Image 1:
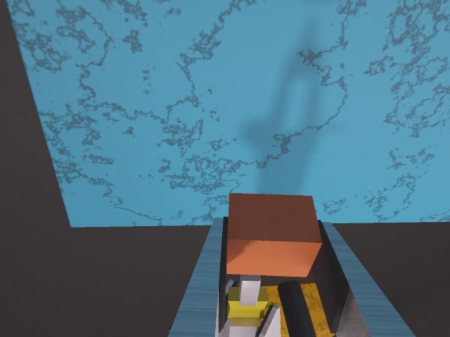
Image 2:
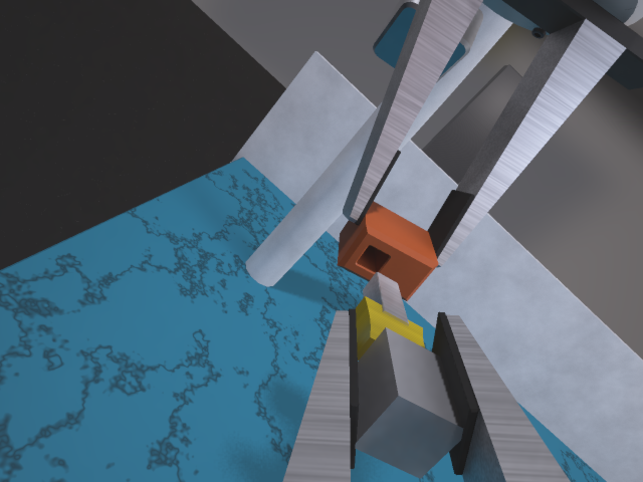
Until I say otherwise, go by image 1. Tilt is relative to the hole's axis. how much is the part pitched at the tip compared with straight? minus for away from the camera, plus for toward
-6°
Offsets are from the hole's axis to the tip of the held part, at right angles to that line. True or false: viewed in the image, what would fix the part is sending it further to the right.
False
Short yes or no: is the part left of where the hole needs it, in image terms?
No
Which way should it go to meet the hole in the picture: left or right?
Left
